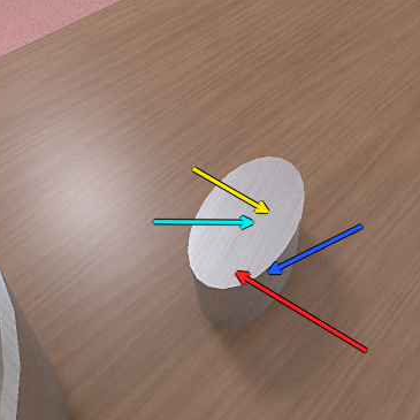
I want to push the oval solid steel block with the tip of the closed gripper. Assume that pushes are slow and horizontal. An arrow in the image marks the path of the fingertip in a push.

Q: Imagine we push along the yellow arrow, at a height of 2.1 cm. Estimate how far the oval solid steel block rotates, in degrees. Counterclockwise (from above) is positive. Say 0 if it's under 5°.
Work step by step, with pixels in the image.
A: The push goes from [194, 169] to [266, 211].
In the image, it goes mostly right.
The center of mass is at [249, 239]. Projected to the push's height, it's at [249, 233].
The push's line passes above the center of mass.
Pushing right, above the center of mass, turns it clockwise.
Answer: -40
